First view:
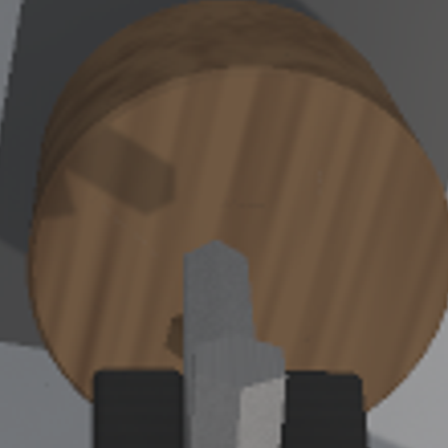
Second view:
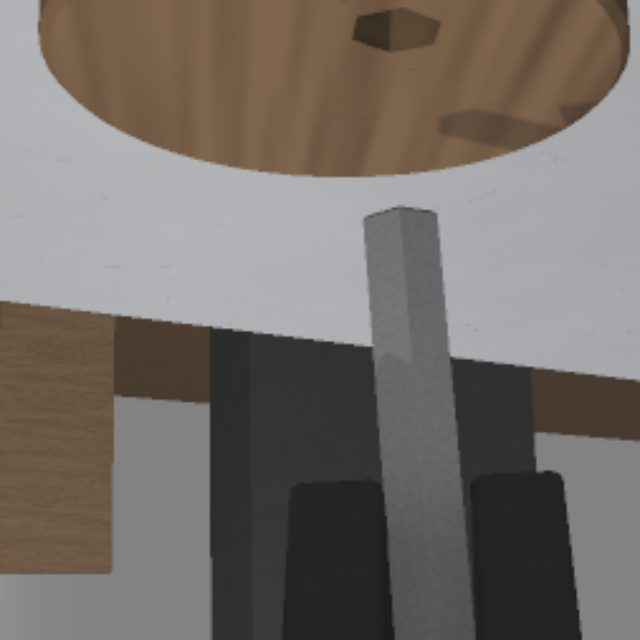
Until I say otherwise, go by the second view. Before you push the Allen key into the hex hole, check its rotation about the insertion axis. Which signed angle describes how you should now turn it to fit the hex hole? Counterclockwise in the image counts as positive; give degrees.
-10°
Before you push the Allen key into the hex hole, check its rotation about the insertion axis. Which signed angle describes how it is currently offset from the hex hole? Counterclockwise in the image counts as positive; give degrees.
+10°
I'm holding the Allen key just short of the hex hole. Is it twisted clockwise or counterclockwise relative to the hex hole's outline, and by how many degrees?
Counterclockwise, 10 degrees.
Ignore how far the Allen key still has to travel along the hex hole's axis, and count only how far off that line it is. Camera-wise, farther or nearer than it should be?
Farther
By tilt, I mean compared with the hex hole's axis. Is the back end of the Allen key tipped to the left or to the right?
right
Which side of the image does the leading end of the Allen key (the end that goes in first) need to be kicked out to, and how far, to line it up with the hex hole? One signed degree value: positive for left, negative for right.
-3°
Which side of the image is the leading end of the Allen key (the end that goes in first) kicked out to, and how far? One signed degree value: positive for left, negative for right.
3°
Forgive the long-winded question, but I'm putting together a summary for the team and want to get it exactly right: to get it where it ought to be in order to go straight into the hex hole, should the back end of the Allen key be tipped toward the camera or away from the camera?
Away
